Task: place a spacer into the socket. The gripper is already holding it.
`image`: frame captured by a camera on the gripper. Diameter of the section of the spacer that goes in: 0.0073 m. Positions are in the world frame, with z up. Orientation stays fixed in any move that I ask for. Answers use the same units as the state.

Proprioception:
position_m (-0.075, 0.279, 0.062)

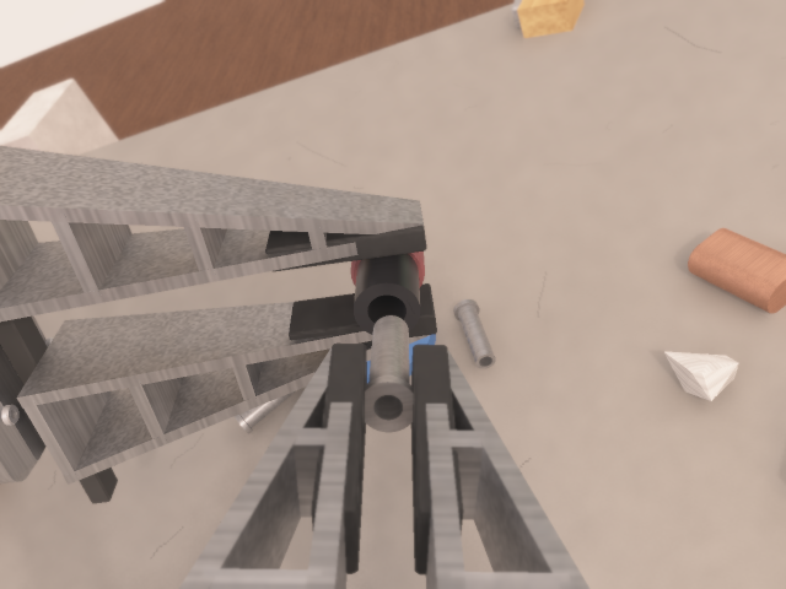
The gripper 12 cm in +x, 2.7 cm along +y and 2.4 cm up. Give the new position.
(0.045, 0.306, 0.086)
